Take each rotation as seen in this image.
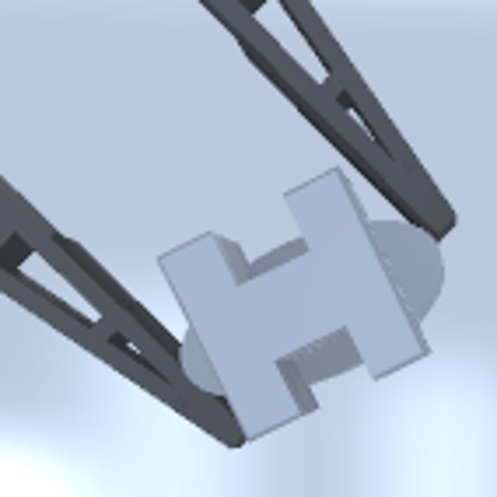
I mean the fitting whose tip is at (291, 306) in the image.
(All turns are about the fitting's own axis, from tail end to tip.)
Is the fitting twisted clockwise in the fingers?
yes
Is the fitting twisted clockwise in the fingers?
yes
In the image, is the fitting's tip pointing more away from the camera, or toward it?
toward
